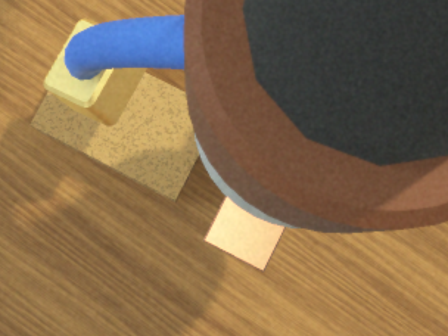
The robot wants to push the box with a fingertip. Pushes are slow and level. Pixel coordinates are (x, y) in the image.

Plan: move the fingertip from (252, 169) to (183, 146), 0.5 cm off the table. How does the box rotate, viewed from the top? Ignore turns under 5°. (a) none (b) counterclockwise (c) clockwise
a
